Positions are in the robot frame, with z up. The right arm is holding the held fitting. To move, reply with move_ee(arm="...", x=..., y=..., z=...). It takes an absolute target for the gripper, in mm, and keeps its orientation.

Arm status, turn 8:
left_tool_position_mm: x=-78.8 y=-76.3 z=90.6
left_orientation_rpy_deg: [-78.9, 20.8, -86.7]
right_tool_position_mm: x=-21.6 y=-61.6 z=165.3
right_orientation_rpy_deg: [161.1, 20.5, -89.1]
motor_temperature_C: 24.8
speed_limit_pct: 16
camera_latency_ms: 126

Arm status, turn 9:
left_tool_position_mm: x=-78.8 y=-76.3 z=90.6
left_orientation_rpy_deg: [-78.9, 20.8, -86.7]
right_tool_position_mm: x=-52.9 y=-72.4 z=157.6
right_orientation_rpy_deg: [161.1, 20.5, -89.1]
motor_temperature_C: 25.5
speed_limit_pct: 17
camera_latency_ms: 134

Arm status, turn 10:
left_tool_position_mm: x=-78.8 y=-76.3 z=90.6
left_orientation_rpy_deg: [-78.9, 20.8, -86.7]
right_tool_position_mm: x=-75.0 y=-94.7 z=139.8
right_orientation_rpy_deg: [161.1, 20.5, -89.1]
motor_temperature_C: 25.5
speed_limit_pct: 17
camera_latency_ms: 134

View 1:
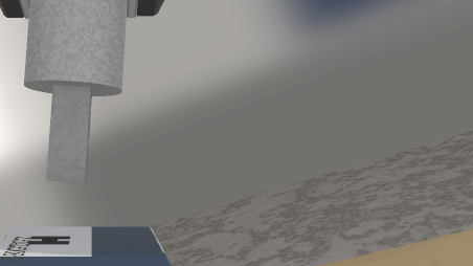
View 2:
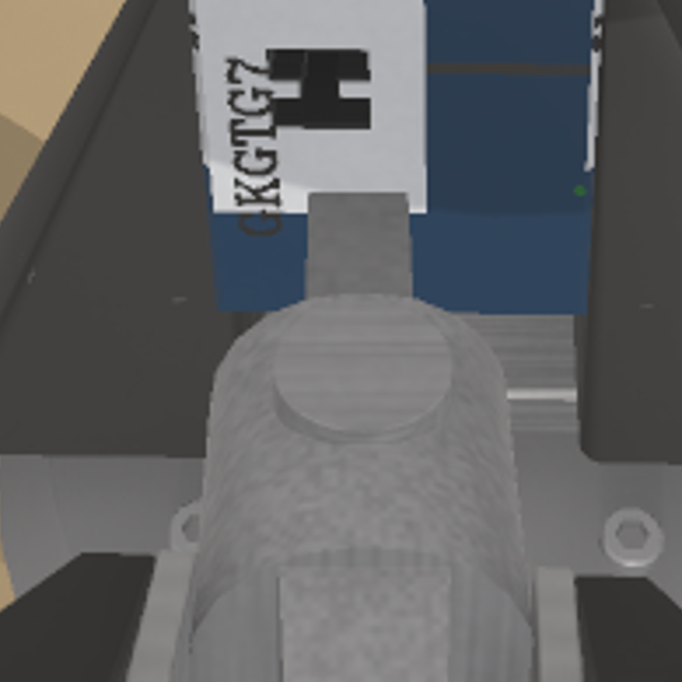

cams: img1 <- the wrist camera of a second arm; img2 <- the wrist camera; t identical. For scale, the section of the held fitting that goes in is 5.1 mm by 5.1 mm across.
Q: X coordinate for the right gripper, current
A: -75.0 mm

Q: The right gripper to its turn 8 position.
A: move_ee(arm="right", x=-21.6, y=-61.6, z=165.3)
